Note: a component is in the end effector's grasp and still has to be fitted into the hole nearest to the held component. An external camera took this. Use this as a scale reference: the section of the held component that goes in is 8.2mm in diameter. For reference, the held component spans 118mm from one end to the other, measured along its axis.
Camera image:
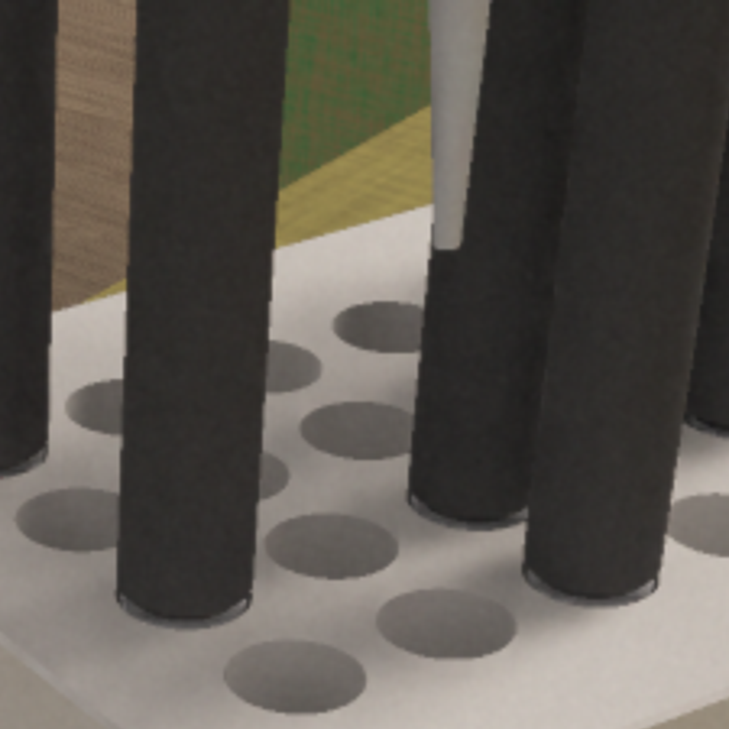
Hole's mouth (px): [446, 623]
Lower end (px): [446, 244]
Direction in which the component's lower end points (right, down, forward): [0.06, 0.83, 0.56]
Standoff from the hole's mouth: 24.8 mm
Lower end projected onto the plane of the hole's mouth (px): [411, 603]
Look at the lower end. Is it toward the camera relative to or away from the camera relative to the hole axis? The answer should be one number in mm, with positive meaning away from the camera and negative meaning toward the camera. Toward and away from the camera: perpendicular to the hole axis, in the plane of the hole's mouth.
2.2
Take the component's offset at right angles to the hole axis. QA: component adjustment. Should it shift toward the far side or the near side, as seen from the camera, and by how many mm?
Near side, 2.2 mm
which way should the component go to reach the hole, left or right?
right
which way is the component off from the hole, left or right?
left
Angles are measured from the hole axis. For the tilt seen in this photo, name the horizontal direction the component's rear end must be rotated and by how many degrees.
Right, 2°
